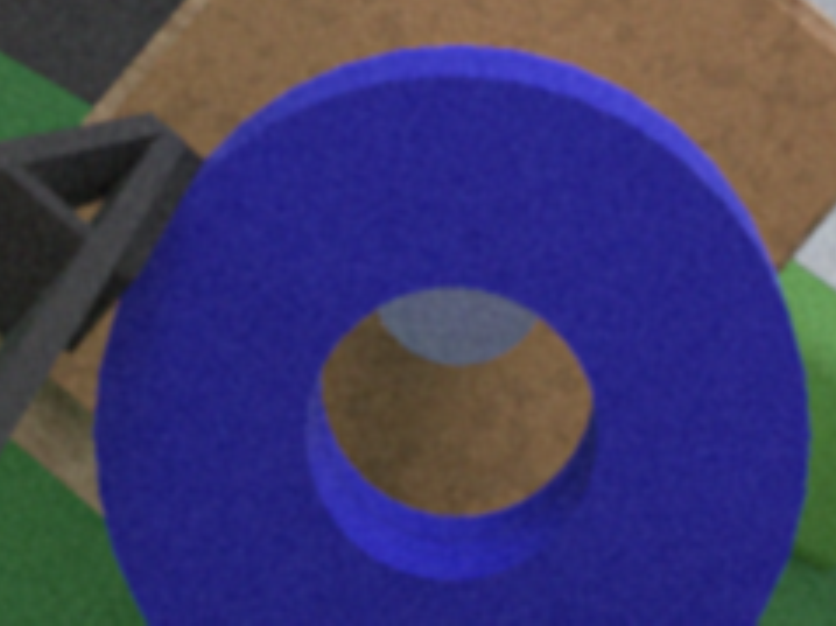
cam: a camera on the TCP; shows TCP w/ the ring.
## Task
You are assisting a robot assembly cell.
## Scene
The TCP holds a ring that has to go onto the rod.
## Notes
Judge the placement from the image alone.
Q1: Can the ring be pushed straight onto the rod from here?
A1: Yes. It's lined up and straight, so slide it straight on.
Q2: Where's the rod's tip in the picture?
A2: [459, 275]
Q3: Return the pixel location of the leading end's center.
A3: [457, 380]
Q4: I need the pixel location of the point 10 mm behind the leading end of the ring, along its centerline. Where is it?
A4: [451, 433]
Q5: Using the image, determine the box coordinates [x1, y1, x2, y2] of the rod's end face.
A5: [370, 186, 548, 364]
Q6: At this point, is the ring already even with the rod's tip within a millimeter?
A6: No
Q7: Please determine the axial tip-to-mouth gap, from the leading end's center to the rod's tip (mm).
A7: 27.0
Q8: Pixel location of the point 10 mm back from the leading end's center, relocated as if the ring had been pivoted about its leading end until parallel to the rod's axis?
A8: [452, 433]
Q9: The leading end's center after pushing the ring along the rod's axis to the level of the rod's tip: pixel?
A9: [468, 265]
